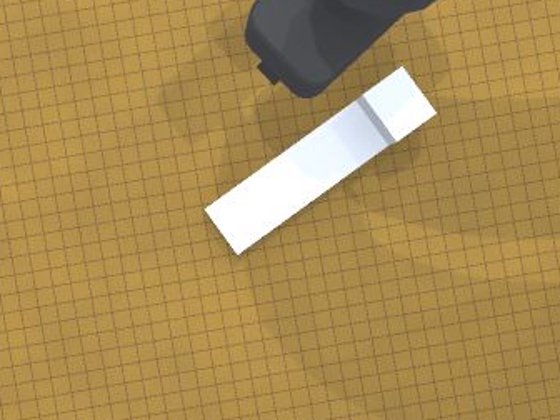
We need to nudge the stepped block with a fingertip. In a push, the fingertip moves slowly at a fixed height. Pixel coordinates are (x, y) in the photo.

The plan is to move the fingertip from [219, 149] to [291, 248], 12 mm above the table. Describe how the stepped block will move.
It slides, and turns counterclockwise by about 35° (seen from above).
